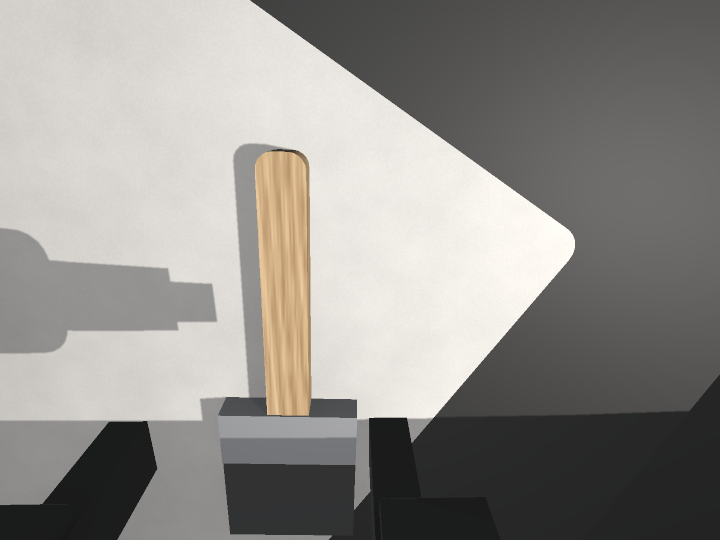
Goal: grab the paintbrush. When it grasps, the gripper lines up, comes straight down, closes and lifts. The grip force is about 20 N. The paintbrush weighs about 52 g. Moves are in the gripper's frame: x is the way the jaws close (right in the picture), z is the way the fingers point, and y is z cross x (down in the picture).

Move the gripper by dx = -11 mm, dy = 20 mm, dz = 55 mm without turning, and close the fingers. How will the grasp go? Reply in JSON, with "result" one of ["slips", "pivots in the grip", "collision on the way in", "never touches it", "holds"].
{"result": "never touches it"}

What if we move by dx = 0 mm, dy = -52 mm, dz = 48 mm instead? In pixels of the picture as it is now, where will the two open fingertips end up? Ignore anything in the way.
(194, 202) and (363, 200)

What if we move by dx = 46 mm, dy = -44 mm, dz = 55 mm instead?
(340, 219) and (498, 218)
